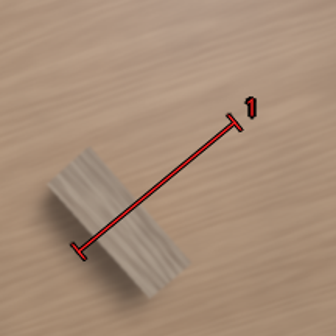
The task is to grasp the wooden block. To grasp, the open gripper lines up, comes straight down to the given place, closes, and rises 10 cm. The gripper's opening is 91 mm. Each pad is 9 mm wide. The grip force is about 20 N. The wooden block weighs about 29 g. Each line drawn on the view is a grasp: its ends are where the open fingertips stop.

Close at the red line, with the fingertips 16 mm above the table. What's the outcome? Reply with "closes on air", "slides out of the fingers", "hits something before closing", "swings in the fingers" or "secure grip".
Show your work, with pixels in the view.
Open fingertips: [78, 251] and [234, 122]
Way in: clear.
The fingers overlap it by 13 mm from their tips.
Width at the pads: 24 mm
Once gripped, the pads press on it head-on.
Weight: about 29 g
Center of mass: [118, 219], 1 mm horizontally from the middle of where it's gripped
The pads can hold that.
Answer: secure grip
